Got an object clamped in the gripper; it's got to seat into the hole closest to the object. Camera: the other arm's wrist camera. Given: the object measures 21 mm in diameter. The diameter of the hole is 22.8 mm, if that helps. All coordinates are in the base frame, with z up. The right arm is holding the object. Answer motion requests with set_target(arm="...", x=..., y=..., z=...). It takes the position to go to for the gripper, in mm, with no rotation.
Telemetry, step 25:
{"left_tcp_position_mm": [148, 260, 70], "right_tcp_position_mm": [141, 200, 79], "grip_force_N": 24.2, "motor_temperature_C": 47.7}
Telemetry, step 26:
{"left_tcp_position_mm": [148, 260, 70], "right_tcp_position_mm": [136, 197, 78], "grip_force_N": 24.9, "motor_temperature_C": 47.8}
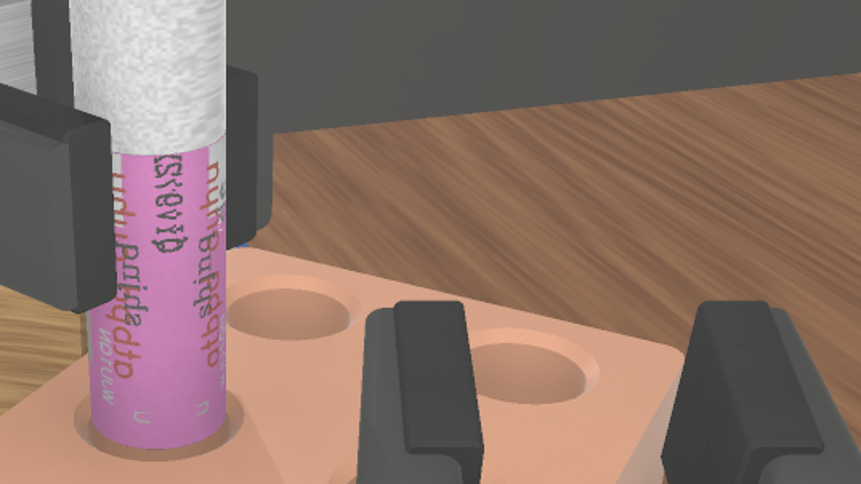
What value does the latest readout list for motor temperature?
47.8 C
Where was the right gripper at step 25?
[141, 200, 79]
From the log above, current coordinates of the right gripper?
[136, 197, 78]
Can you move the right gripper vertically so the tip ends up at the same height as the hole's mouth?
set_target(arm="right", x=136, y=197, z=78)
